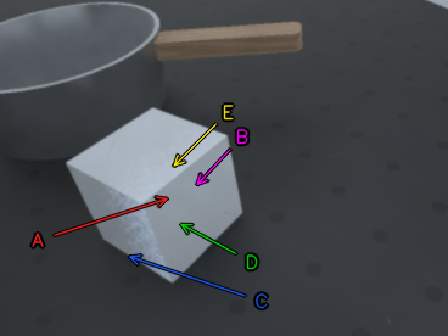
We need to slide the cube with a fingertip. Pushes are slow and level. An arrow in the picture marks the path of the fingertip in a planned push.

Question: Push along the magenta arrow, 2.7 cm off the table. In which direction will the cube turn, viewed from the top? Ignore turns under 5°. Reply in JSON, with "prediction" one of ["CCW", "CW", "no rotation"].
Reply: {"prediction": "CW"}
